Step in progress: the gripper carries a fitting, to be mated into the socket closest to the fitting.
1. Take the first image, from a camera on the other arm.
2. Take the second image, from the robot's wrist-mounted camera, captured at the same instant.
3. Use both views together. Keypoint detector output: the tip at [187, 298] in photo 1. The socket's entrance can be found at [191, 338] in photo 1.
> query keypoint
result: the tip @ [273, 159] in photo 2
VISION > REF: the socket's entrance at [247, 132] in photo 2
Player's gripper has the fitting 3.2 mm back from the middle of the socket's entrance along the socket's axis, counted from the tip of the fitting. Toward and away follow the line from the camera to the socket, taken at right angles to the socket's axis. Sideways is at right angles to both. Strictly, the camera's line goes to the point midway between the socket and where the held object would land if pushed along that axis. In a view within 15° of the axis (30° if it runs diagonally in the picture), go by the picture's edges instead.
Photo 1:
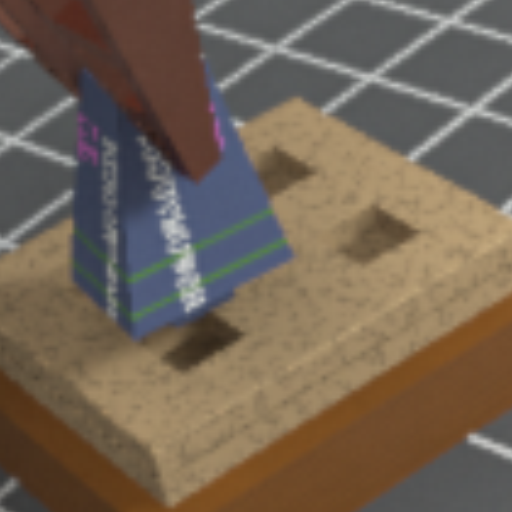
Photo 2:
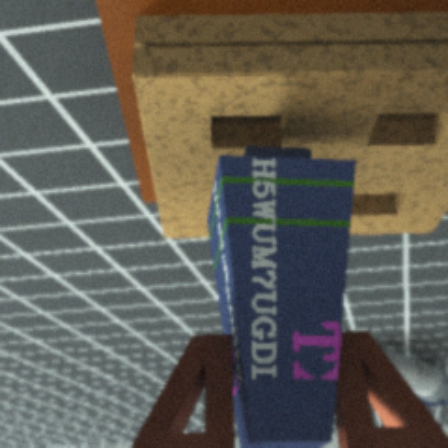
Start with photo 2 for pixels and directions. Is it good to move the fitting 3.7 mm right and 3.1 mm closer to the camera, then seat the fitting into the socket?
No. That move goes the wrong way. Roll the fitting 5° counterclockwise, as seen from its back end. Move the fitting 3.7 mm left and 3.1 mm closer to the camera. Then push it straight in.
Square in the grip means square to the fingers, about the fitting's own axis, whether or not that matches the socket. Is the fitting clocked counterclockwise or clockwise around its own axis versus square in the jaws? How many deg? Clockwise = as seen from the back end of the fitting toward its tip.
5° clockwise
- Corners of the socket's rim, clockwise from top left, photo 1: [136, 341], [200, 303], [247, 335], [181, 375]
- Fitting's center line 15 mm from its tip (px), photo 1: [169, 208]
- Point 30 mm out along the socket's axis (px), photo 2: [256, 349]
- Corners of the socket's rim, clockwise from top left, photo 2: [210, 116], [287, 114], [282, 147], [211, 148]
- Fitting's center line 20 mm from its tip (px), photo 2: [278, 298]
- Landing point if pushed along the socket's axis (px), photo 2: [272, 140]
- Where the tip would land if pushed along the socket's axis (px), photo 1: [192, 317]
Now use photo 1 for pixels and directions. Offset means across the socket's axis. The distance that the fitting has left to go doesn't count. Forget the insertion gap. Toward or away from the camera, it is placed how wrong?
Too far away from the camera
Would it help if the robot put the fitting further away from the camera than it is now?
No
